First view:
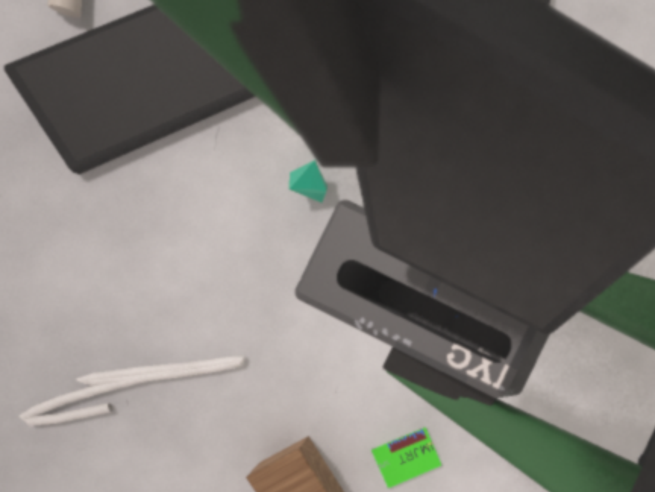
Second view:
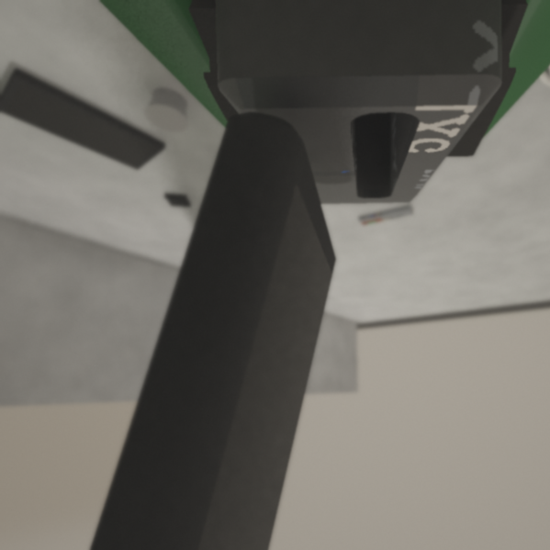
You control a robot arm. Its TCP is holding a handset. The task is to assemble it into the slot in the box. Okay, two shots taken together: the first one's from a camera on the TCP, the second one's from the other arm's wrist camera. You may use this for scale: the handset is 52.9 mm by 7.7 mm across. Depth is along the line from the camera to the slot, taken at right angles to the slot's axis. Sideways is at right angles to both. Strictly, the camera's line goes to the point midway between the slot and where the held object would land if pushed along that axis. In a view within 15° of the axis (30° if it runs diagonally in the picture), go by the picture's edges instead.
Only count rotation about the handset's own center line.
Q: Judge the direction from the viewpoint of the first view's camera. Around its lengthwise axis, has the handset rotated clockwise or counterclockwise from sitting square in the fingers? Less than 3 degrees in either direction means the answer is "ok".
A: clockwise
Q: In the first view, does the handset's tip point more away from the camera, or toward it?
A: away
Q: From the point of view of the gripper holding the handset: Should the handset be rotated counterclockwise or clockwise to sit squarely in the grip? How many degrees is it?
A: 27 degrees counterclockwise
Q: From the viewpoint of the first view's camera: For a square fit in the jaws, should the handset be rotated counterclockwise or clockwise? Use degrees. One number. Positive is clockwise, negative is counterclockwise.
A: -27
